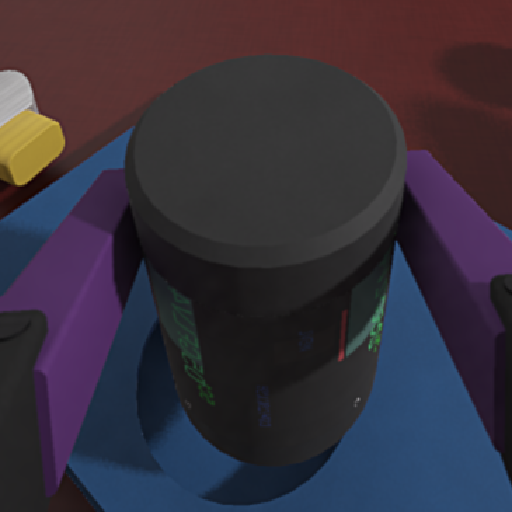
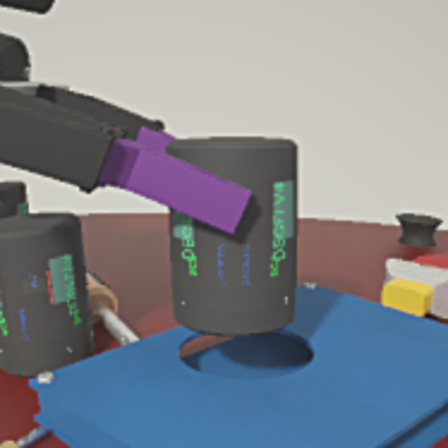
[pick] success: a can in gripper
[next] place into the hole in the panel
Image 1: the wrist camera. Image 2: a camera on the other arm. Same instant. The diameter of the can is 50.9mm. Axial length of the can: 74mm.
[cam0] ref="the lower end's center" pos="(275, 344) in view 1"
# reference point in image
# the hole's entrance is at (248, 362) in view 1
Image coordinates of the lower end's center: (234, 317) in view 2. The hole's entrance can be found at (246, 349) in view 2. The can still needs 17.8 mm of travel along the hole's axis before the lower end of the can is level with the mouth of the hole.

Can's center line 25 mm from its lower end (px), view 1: (273, 286)
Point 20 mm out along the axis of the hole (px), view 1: (246, 323)
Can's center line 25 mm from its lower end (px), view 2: (233, 259)
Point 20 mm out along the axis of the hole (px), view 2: (246, 306)
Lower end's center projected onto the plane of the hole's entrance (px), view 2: (234, 356)
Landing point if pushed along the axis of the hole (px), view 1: (275, 378)
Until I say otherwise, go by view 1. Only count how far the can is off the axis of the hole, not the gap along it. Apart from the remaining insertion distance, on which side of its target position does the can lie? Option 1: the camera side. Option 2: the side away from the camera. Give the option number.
1
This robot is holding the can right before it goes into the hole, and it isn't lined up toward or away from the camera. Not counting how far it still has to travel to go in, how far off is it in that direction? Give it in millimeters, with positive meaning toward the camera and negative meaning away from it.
+4.5 mm
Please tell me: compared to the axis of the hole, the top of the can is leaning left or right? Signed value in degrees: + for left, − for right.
1
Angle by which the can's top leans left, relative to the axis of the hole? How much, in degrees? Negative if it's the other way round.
1
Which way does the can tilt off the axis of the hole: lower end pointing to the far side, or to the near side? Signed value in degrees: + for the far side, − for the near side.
0
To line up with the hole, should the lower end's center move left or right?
Left
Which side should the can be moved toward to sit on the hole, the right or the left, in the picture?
left
